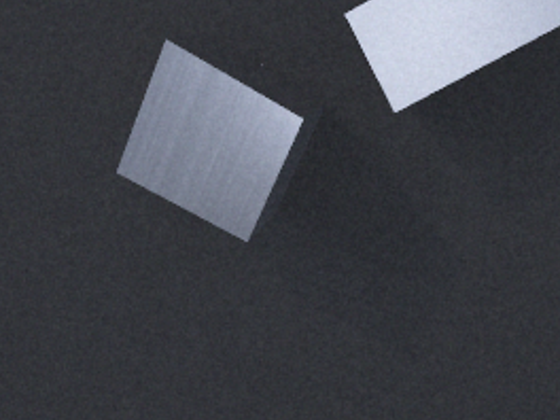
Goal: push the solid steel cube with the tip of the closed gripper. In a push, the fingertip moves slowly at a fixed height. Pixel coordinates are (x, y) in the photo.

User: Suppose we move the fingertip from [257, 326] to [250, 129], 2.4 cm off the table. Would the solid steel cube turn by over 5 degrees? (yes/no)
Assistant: yes
